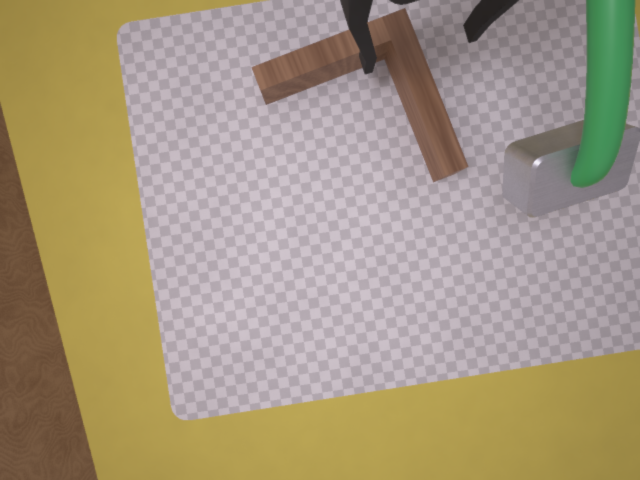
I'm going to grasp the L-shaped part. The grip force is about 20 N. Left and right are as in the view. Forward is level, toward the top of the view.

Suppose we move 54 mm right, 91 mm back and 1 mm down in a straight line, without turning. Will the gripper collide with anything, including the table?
No.
